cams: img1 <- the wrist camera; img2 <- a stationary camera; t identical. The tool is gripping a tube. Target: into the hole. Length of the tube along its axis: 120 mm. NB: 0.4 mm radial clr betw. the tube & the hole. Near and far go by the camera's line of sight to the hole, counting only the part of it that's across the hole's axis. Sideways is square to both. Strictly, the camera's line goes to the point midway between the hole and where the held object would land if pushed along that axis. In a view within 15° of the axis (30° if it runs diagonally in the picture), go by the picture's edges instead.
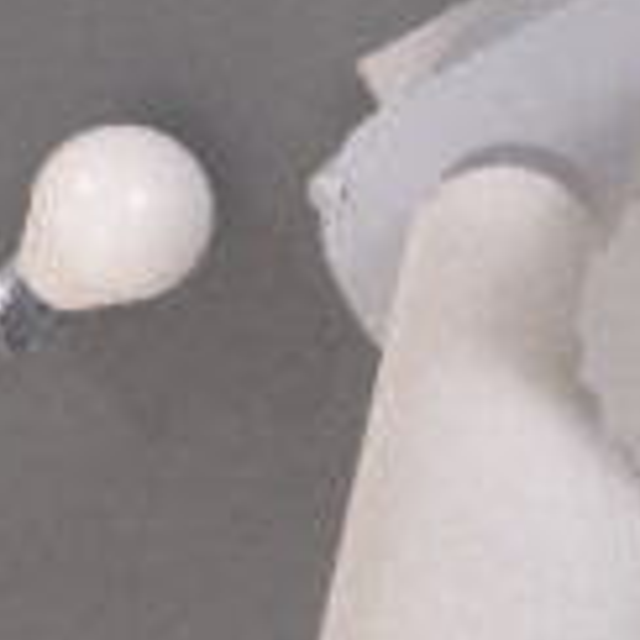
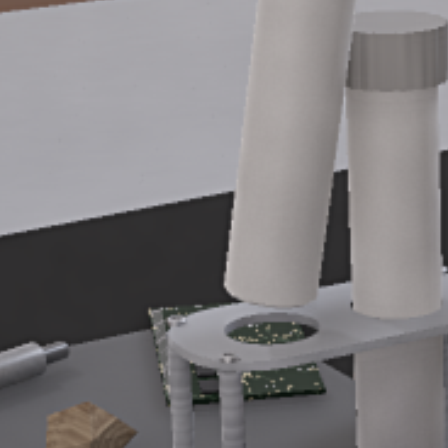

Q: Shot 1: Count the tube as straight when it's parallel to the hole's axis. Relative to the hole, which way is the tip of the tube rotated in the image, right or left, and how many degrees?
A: Left, 8 degrees
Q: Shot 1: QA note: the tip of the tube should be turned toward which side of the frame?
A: Right
